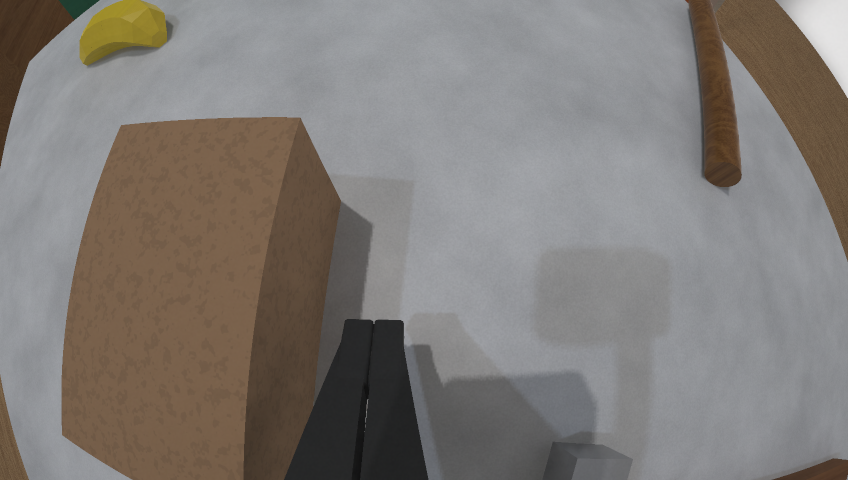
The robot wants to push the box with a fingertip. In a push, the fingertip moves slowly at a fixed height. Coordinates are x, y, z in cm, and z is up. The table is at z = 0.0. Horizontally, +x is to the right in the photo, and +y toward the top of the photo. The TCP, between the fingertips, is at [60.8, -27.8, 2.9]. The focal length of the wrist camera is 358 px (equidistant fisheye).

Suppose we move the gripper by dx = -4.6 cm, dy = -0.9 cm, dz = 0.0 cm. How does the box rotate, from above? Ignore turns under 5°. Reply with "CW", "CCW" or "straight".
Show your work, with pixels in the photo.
The push goes from [374, 328] to [210, 351].
In the photo, it goes mostly left.
The center of mass is at [200, 308]. Projected to the push's height, it's at [194, 307].
The push's line passes below the center of mass.
Pushing left, below the center of mass, turns it clockwise.
Answer: CW
